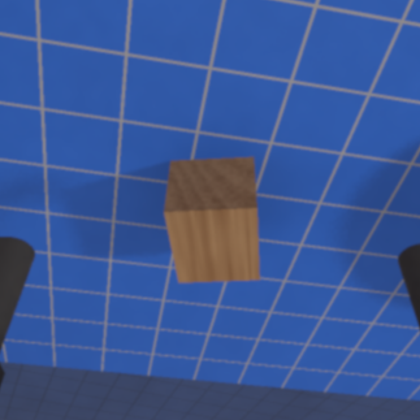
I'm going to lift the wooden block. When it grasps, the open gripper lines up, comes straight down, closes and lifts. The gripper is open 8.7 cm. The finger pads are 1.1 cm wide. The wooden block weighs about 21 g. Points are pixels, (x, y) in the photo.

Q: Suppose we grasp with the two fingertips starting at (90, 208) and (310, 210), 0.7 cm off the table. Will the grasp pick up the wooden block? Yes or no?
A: Yes
